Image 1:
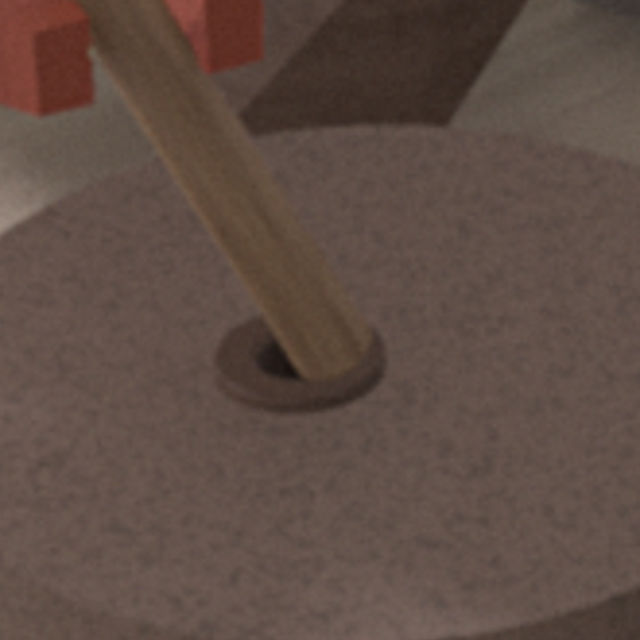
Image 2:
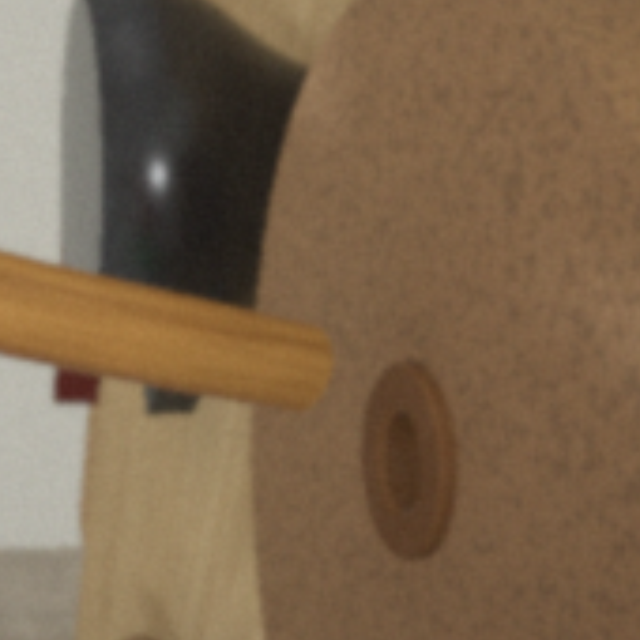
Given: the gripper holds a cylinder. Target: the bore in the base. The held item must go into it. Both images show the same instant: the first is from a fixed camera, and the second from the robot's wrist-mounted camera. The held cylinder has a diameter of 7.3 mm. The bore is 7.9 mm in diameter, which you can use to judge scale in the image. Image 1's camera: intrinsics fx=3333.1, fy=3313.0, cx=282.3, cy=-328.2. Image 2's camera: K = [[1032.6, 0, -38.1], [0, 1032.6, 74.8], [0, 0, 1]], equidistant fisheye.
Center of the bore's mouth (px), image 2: (397, 461)
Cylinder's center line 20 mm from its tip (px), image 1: (234, 192)
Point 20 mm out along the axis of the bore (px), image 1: (287, 162)

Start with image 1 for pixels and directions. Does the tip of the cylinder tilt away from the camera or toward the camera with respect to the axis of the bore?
Away

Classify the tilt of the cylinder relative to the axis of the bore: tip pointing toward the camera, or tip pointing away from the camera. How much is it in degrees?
5.9 degrees away
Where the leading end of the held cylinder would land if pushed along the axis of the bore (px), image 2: (367, 364)
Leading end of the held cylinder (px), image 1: (337, 354)

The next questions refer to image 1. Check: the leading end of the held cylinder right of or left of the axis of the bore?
Right

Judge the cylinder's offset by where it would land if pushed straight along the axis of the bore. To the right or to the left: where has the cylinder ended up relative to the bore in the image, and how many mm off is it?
To the right, 3.4 mm
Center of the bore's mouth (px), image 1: (299, 352)
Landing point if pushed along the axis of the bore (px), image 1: (340, 405)

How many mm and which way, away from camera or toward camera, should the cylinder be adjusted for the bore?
9.1 mm away from the camera.

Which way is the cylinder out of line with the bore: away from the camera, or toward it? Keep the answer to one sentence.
It is out of line toward the camera.
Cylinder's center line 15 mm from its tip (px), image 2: (159, 338)
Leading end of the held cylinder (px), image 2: (308, 369)

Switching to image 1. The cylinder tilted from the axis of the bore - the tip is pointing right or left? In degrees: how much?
23.7 degrees right

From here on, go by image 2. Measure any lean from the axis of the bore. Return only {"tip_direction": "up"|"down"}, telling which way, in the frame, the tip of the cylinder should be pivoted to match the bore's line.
{"tip_direction": "up"}

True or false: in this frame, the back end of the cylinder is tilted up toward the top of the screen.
True
